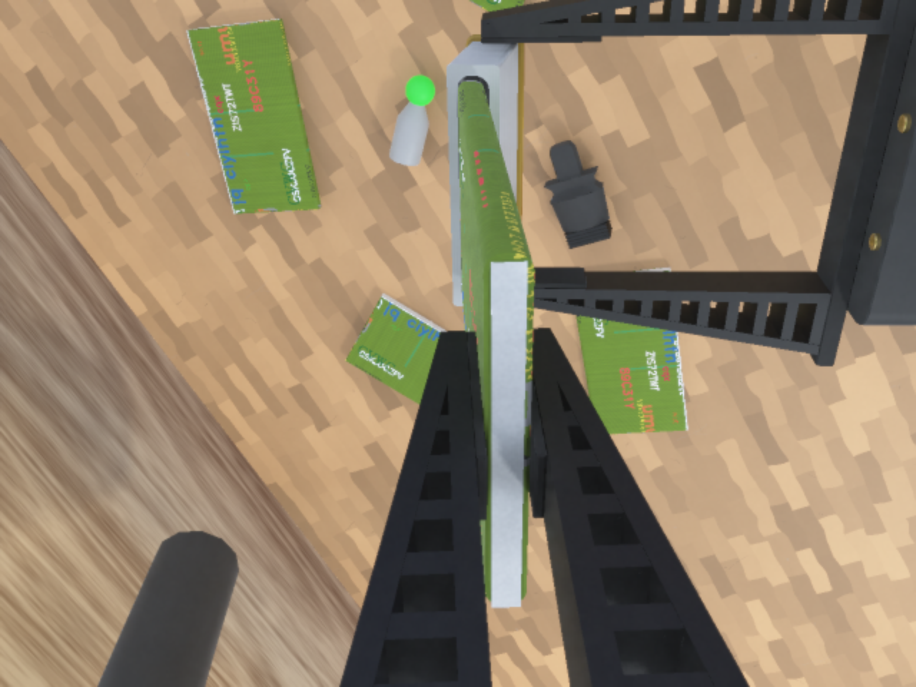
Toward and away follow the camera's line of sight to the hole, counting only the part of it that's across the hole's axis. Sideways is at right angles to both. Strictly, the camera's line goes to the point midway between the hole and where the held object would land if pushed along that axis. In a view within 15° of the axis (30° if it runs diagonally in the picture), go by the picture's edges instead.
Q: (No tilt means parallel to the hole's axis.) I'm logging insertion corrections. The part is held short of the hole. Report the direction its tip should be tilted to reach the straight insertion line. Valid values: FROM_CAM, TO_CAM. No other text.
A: TO_CAM
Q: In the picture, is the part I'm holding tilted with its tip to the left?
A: Yes
